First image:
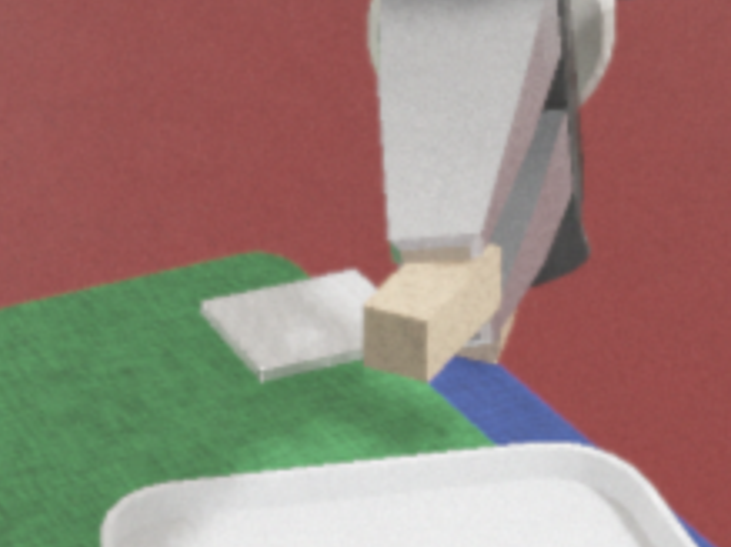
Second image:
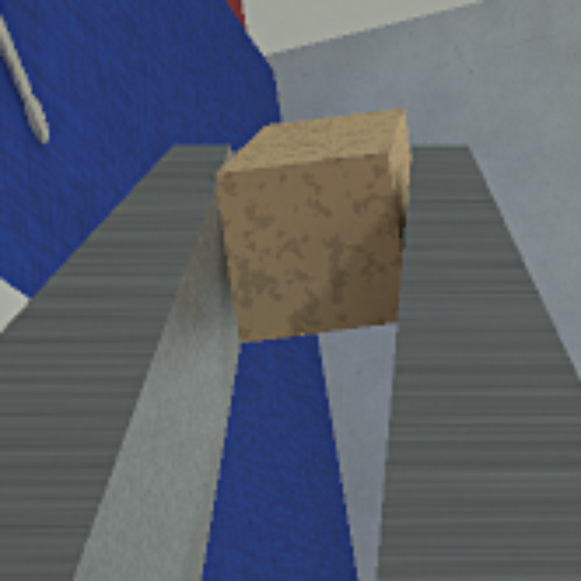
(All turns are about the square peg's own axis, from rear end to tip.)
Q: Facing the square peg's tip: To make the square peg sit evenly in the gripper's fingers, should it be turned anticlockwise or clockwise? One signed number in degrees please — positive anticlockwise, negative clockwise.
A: 7

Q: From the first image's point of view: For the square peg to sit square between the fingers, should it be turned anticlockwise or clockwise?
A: anticlockwise

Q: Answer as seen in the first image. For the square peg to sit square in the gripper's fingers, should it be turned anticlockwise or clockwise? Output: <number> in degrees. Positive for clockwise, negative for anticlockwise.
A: -7

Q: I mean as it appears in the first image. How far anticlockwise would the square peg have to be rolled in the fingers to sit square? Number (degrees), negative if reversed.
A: 7
